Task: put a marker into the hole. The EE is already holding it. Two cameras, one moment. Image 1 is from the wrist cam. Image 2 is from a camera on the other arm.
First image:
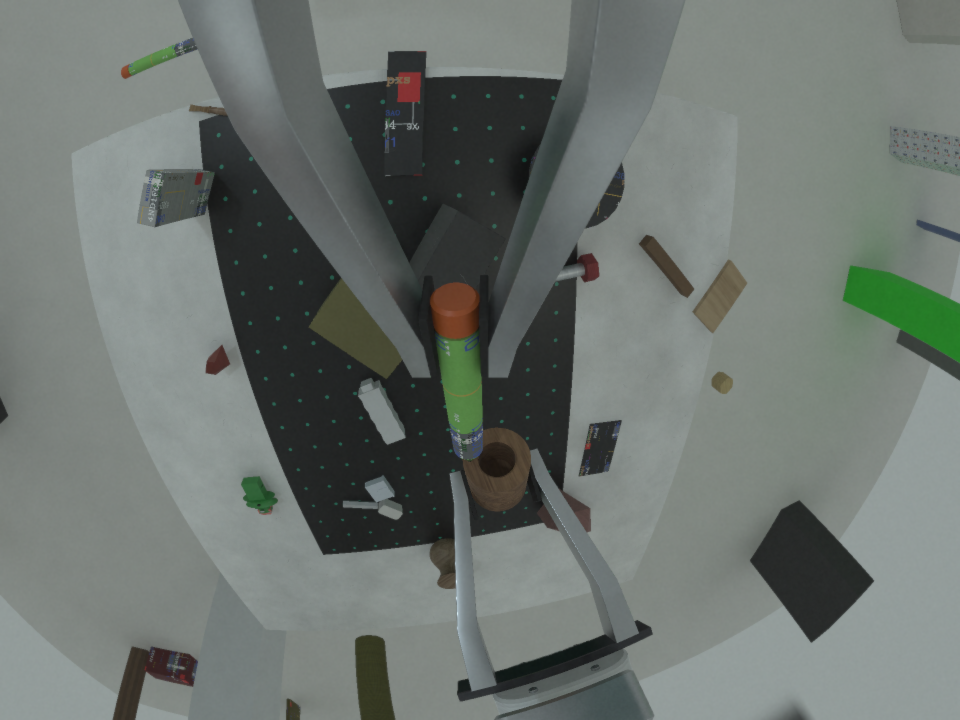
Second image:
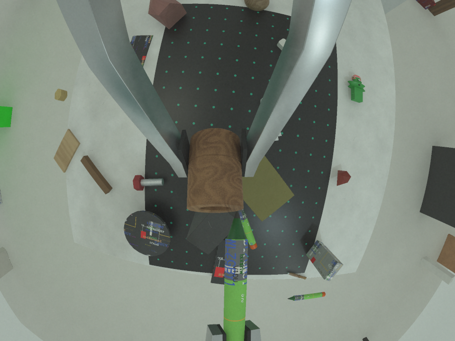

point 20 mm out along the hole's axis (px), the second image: [215, 243]
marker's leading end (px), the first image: [469, 460]
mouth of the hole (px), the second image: [215, 209]
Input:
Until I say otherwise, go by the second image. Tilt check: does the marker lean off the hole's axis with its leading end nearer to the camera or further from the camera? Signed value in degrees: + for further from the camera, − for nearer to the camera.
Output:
-4
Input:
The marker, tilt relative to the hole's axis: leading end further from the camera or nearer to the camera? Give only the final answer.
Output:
nearer
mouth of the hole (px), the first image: [496, 458]
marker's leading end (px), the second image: [237, 211]
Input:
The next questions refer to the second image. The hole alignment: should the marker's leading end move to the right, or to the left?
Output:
left
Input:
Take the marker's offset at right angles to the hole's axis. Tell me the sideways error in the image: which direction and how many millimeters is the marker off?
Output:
Right, 13.0 mm
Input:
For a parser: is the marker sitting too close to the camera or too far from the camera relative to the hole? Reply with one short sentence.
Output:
It is too far from the camera.
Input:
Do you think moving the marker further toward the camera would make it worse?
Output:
No
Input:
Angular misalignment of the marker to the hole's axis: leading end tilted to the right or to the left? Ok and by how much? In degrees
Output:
right, 3 deg
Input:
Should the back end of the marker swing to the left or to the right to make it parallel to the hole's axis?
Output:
right
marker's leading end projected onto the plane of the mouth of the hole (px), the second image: [237, 209]
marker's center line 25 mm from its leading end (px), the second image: [236, 253]
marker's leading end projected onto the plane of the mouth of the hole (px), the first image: [469, 461]
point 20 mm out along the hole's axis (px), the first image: [496, 443]
